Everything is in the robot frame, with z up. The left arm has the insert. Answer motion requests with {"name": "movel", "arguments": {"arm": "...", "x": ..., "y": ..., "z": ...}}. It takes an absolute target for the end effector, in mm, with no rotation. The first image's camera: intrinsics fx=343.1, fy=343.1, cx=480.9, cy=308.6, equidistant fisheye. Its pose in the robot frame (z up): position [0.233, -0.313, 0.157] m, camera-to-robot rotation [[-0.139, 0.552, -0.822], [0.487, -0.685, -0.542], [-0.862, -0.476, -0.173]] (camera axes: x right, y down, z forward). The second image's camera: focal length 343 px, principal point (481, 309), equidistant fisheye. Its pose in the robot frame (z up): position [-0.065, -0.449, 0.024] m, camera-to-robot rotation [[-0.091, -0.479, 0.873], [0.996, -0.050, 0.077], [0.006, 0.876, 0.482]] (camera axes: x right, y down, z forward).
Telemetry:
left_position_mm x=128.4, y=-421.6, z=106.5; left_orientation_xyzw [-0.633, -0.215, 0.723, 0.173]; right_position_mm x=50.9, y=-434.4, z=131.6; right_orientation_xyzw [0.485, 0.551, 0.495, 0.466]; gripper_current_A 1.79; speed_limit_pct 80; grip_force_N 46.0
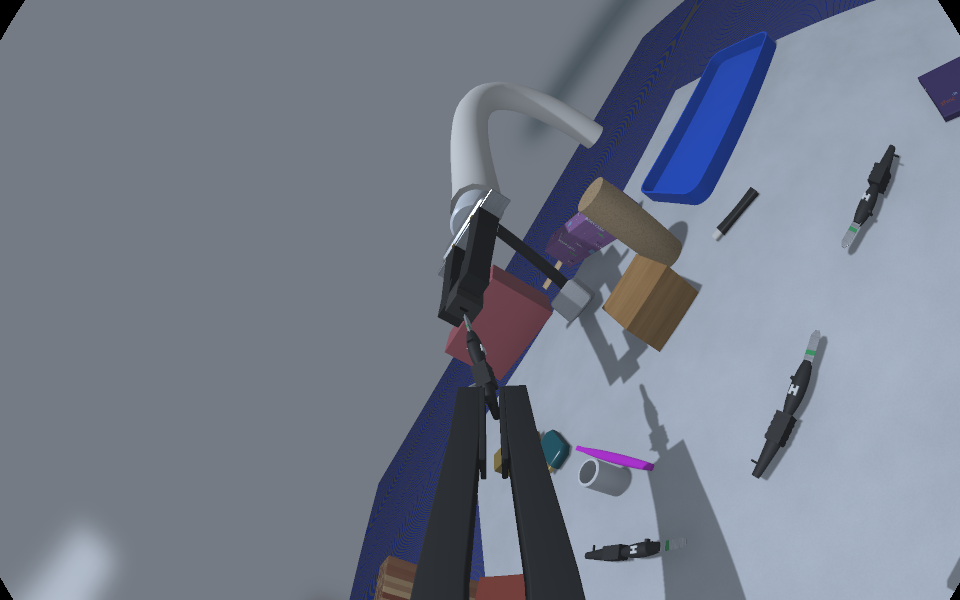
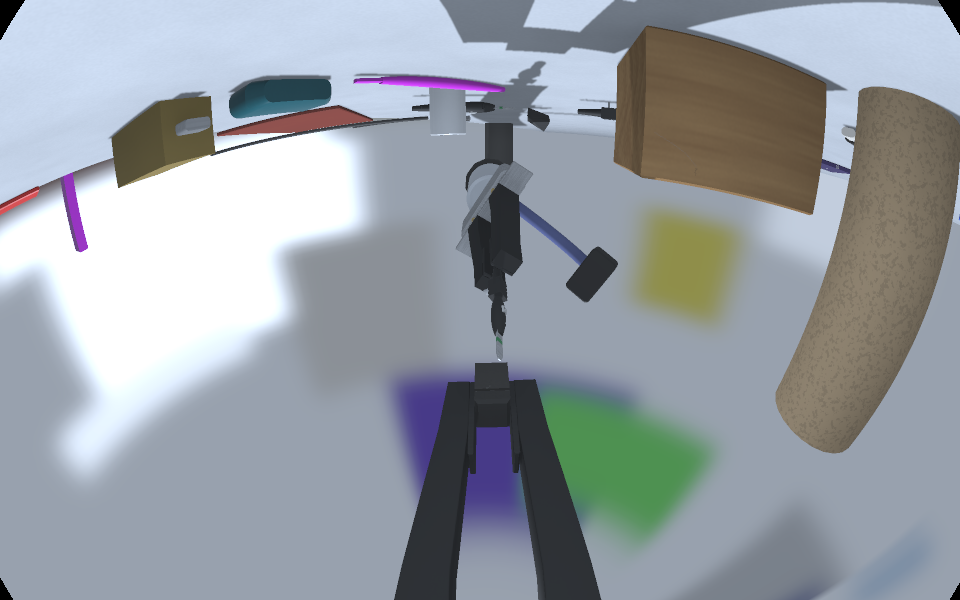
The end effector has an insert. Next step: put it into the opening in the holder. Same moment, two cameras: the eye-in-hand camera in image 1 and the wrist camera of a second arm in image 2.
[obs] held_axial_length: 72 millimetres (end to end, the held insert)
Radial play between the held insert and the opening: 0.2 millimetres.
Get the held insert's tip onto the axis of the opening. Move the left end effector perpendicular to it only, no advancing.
{"name": "movel", "arguments": {"arm": "left", "x": 128.8, "y": -425.7, "z": 106.3}}
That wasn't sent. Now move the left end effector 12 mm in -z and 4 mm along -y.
{"name": "movel", "arguments": {"arm": "left", "x": 128.4, "y": -425.6, "z": 94.5}}
